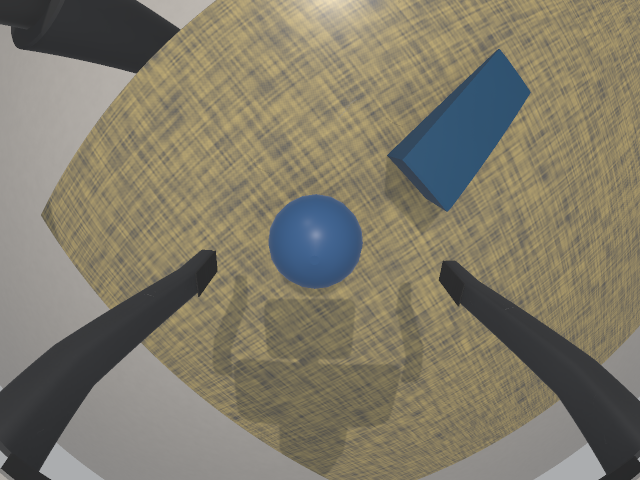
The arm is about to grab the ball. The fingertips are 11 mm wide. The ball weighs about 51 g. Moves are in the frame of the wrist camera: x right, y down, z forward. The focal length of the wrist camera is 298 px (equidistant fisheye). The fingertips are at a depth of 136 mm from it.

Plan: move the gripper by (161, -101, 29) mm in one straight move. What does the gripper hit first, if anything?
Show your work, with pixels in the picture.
Path of the gripper's tip: (330, 267) to (543, 121)
Height above the table: 66 mm to 4 mm
After 111 mm, a finger hits the wedge at (399, 158).
Answer: The wedge

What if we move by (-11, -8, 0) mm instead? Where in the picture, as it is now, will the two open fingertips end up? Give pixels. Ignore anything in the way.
(196, 244) and (420, 255)

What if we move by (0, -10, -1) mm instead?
(216, 240) and (441, 250)

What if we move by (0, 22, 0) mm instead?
(218, 306) and (438, 314)

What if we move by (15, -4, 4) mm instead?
(248, 252) and (463, 261)

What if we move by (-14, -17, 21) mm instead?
(205, 227) and (402, 236)

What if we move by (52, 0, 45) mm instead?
(324, 256) and (482, 261)

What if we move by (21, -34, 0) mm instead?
(259, 189) and (476, 203)

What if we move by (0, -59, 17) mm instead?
(229, 150) and (426, 160)
